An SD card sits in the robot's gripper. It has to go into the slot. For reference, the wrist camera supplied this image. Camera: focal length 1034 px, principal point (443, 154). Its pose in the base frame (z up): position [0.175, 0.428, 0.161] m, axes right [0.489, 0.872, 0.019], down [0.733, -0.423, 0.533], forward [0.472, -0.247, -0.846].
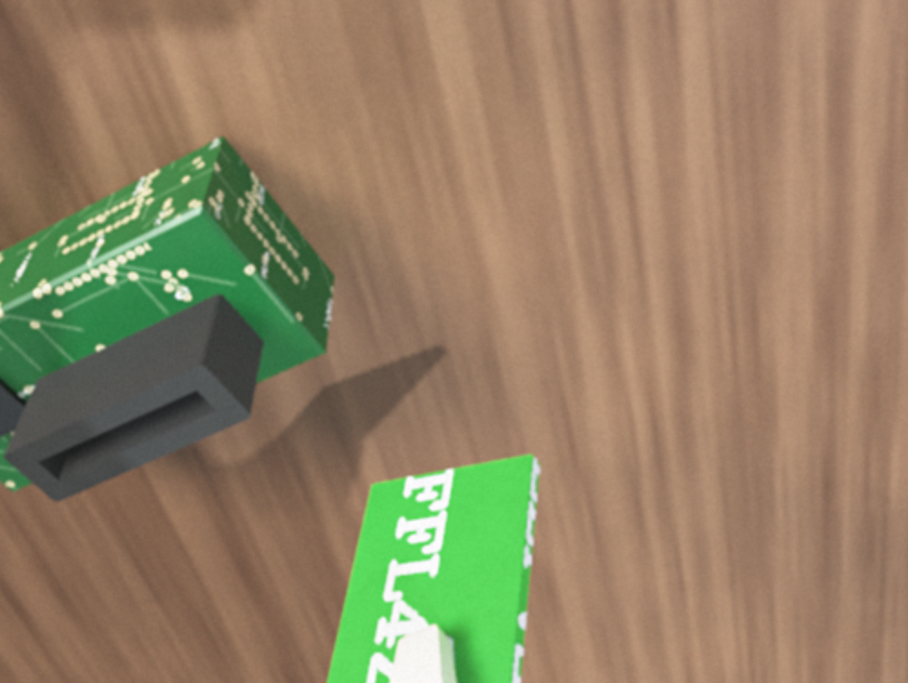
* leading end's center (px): (453, 473)
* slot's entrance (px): (125, 436)
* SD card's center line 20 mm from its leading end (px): (428, 626)
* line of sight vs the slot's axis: 49 degrees
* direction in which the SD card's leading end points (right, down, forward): [0.15, -0.65, 0.74]
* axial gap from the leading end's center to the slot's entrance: 4 mm
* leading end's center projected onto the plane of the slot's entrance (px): (452, 446)
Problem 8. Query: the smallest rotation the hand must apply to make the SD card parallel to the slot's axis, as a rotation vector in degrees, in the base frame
[-13, -3, 0]
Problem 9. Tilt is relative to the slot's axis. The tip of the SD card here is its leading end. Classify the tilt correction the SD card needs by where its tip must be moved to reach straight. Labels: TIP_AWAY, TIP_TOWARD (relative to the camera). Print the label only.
TIP_AWAY
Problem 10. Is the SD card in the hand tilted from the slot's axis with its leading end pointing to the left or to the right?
right
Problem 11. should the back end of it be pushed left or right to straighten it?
right
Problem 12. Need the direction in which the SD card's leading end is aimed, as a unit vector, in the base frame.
[-0.05, 0.22, -0.97]
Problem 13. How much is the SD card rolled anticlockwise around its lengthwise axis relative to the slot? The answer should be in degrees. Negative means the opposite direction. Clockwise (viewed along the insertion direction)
0
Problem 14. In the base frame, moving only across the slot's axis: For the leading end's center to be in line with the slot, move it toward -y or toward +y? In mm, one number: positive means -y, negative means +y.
36
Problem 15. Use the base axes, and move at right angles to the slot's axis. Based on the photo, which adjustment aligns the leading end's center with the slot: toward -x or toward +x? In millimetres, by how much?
-x, 23 mm
